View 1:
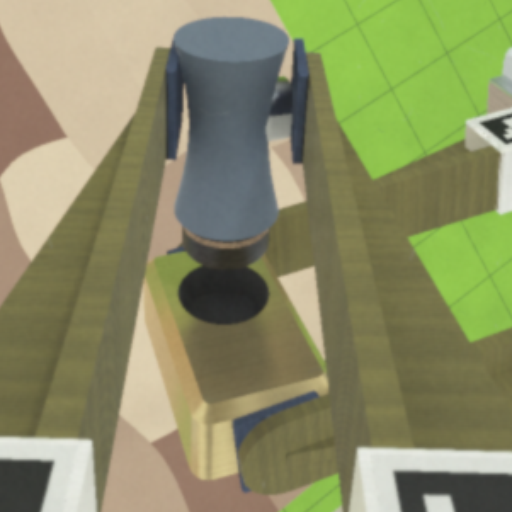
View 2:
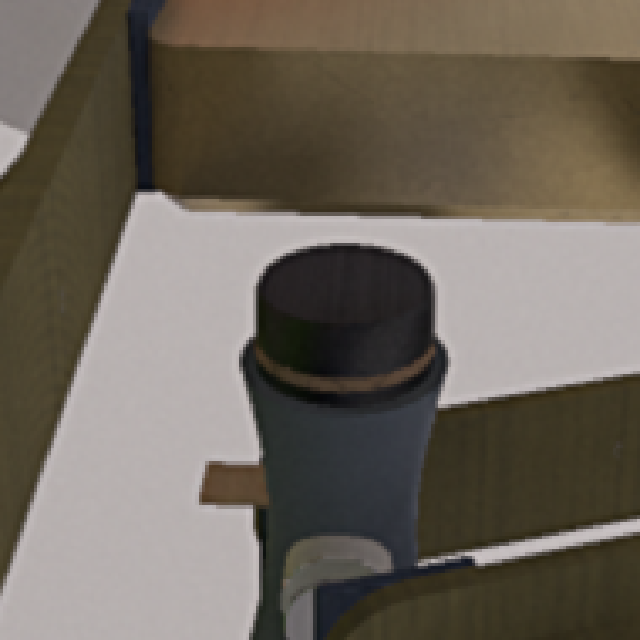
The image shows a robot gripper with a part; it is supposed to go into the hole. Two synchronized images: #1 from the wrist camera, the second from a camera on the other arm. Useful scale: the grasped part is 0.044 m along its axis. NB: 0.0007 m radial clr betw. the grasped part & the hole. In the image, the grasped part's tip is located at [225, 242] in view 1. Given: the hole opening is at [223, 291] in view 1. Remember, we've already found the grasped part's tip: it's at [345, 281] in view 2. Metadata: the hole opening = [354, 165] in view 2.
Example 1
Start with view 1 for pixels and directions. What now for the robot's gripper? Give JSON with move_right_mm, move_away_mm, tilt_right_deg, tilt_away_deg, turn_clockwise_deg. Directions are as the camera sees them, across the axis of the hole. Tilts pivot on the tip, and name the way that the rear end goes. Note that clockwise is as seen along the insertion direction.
{"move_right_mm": 0.0, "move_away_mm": -0.6, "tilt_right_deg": 0, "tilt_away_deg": 0, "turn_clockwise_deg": 0}
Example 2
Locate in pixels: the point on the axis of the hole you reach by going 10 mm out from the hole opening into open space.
[224, 252]
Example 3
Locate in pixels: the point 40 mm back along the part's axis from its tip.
[230, 60]
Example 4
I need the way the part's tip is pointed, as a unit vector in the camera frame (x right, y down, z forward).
[-0.03, 0.91, 0.41]
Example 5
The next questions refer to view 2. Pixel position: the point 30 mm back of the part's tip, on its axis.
[341, 546]
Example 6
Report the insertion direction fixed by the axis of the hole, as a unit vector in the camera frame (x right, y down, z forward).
[0.03, -0.96, -0.29]
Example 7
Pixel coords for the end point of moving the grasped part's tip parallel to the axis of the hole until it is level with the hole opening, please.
[347, 166]
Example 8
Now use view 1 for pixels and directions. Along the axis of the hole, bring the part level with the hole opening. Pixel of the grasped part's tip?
[223, 289]
